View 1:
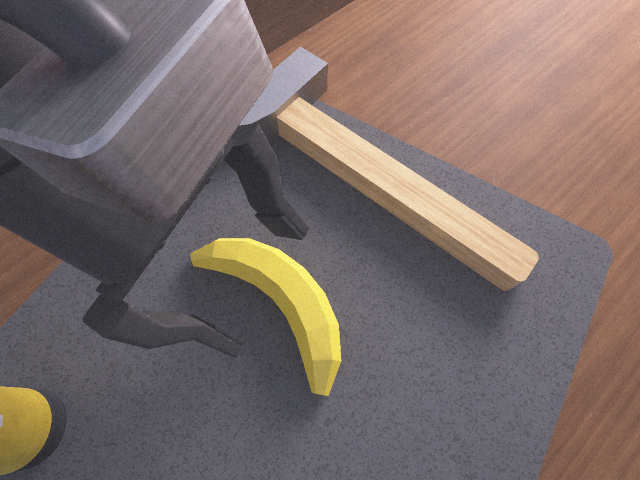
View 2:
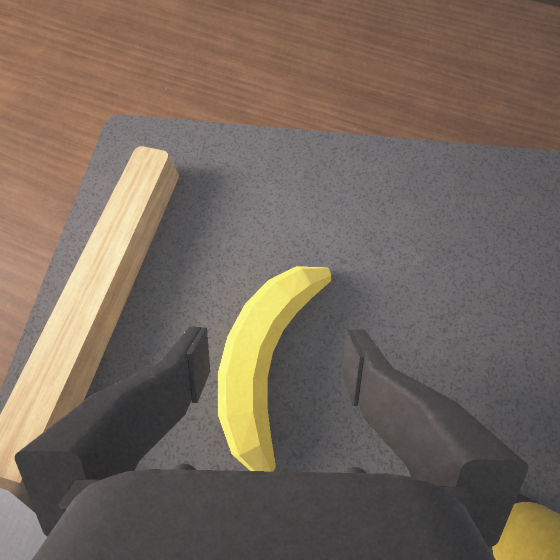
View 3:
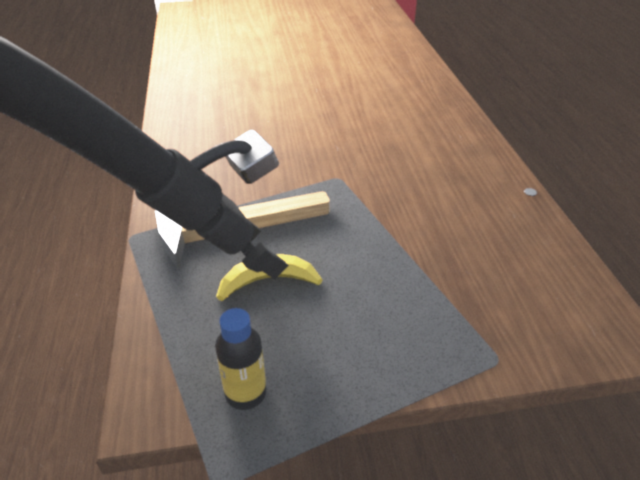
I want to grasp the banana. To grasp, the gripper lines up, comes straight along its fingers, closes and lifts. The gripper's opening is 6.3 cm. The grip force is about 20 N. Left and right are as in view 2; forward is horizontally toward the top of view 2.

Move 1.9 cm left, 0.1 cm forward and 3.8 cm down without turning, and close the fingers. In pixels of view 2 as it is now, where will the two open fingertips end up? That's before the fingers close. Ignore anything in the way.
[192, 350] and [297, 352]

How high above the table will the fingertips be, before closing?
1.5 cm

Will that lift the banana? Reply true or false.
true

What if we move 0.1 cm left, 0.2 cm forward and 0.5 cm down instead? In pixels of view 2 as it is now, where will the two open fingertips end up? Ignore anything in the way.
[210, 346] and [339, 349]

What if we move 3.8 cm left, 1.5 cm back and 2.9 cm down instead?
[151, 379] and [264, 381]

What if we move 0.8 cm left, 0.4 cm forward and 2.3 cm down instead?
[206, 344] and [319, 346]

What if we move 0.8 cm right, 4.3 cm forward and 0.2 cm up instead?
[231, 262] and [354, 264]

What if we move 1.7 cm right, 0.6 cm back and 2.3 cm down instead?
[250, 362] and [365, 364]

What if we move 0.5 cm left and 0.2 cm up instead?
[197, 349] and [334, 352]

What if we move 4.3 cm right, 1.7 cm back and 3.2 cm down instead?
[296, 382] and [408, 384]

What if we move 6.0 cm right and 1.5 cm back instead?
[339, 384] and [479, 386]
